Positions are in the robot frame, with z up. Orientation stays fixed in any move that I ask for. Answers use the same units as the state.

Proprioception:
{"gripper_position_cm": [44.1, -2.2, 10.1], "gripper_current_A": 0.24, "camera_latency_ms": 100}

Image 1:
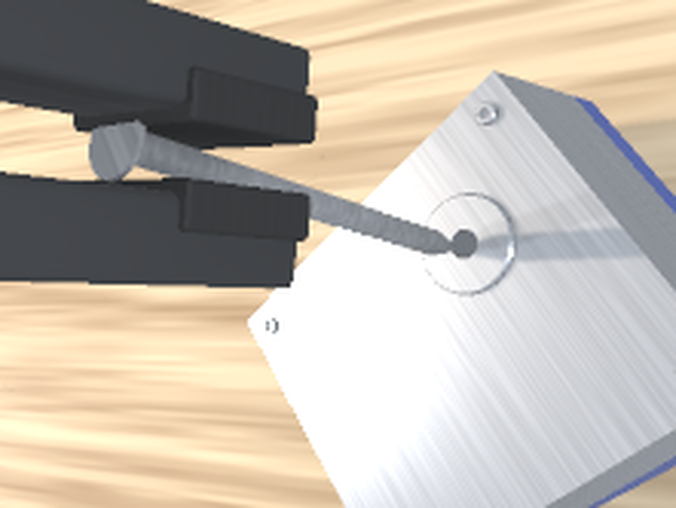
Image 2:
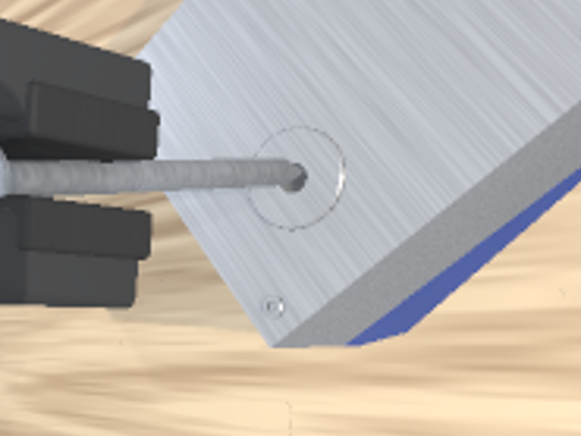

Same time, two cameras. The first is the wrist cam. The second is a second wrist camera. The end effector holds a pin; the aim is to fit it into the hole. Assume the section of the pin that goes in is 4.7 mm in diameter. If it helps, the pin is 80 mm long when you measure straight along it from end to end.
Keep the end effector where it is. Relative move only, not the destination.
[0.0, 0.0, 0.0]
